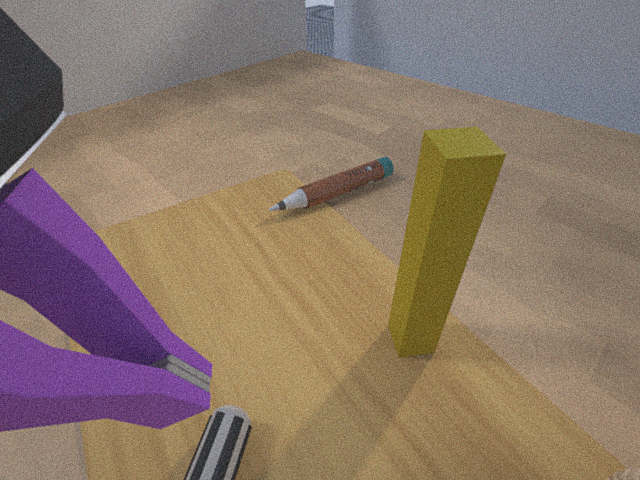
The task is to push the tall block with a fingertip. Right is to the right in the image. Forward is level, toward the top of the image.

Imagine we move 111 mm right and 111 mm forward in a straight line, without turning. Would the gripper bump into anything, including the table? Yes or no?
Yes
